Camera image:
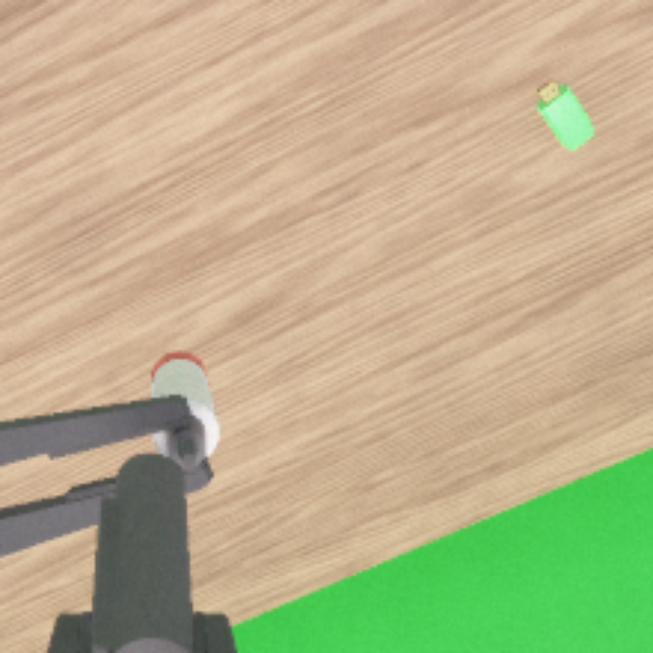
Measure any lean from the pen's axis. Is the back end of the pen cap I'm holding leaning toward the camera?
No.

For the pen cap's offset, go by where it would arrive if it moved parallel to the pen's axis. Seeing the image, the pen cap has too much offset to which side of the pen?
The left

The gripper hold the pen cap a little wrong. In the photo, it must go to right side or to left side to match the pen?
Right side

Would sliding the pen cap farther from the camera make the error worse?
Yes

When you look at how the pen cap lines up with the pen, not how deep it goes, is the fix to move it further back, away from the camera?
No

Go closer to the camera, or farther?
Closer.
